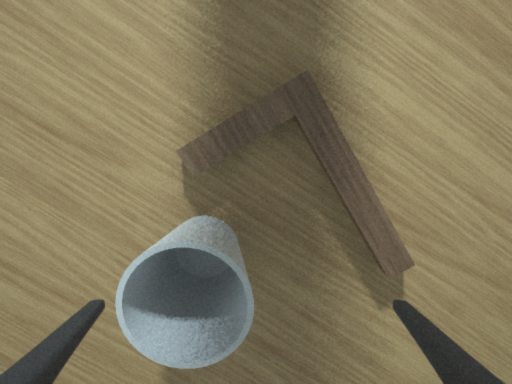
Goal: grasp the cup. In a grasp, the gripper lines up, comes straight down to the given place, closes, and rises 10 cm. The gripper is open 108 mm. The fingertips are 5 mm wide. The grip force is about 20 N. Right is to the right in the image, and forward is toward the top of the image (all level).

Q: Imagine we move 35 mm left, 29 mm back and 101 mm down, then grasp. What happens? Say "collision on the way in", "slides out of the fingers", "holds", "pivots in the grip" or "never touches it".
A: holds

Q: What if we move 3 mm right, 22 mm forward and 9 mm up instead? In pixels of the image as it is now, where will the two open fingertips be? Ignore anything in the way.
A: (99, 257) and (414, 258)

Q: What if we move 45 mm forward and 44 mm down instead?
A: (132, 167) and (365, 169)

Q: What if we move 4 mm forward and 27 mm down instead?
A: (126, 266) and (371, 266)

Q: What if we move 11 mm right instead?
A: (134, 303) and (421, 304)
